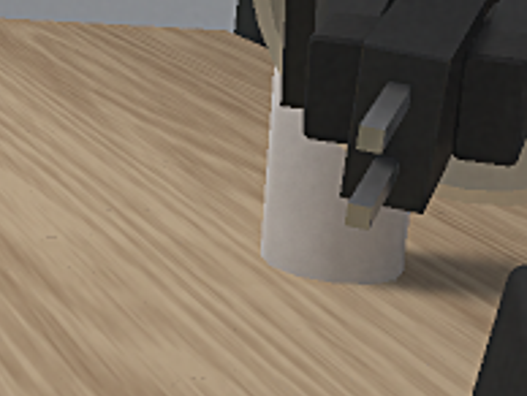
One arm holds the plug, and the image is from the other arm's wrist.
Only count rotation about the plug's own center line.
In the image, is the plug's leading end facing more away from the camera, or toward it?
Toward

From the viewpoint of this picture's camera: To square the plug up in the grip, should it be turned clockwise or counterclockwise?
Counterclockwise

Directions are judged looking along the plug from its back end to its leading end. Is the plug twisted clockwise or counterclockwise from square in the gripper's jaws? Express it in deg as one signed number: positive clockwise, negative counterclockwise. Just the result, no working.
-4

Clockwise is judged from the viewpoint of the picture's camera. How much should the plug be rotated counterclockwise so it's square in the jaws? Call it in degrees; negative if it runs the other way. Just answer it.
4
